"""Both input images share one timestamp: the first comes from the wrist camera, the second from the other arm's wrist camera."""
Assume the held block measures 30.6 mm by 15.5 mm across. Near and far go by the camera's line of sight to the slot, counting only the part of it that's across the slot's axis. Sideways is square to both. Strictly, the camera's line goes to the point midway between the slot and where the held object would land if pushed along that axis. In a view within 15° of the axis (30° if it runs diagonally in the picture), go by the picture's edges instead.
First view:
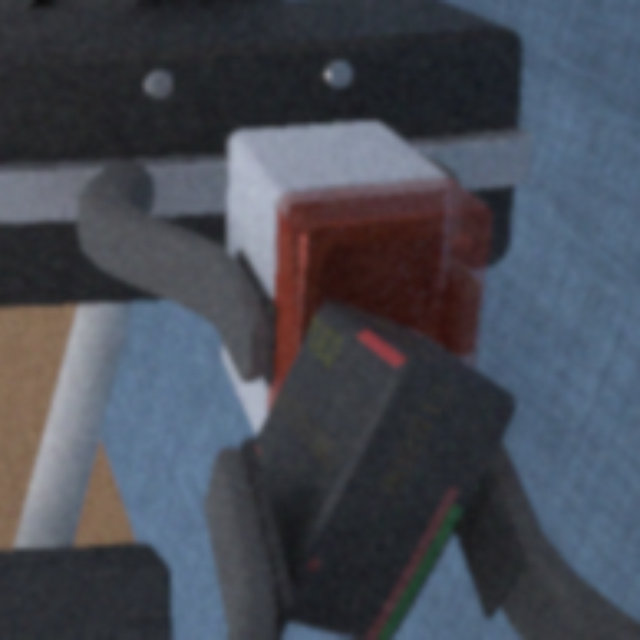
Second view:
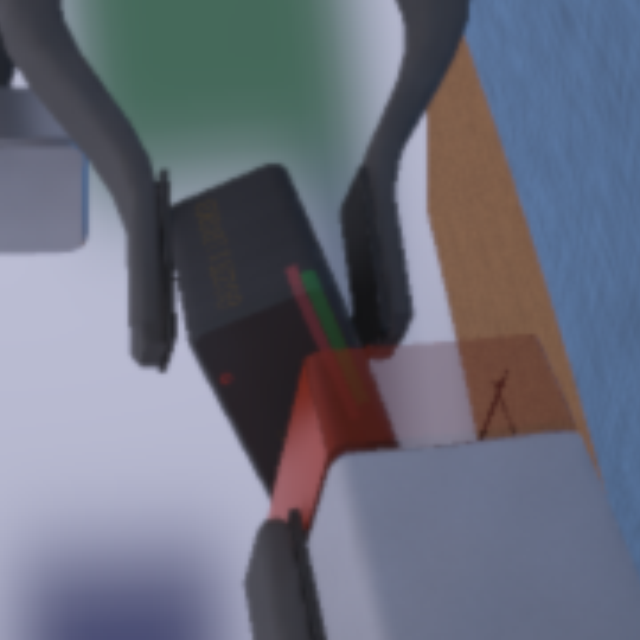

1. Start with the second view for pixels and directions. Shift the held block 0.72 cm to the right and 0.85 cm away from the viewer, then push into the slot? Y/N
No. Swing the held block's rear end 9.6° toward the viewer, pivoting on its leading end. Twist it 26.0° anticlockwise, as seen from its rear end. Then make that move, and slide it straight in.
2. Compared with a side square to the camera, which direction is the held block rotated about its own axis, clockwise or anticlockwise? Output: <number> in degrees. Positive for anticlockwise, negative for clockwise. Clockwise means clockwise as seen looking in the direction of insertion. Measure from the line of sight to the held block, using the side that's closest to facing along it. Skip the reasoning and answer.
-7.1
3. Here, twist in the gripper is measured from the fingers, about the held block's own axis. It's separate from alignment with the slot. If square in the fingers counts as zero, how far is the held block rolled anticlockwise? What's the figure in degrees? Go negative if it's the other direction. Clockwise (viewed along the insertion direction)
-26.0
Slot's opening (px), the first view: [390, 364]
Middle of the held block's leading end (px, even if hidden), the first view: [322, 428]
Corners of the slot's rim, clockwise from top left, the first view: [332, 252], [464, 238], [439, 461], [315, 479]
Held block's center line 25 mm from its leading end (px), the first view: [395, 507]
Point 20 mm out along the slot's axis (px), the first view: [447, 441]
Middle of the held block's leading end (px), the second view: [303, 410]
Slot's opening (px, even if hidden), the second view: [388, 467]
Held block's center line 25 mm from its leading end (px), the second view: [266, 281]
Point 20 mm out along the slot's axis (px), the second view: [350, 337]
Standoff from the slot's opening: 0.43 cm
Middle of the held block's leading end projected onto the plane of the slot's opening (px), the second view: [310, 440]
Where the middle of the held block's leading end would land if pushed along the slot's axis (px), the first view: [313, 412]
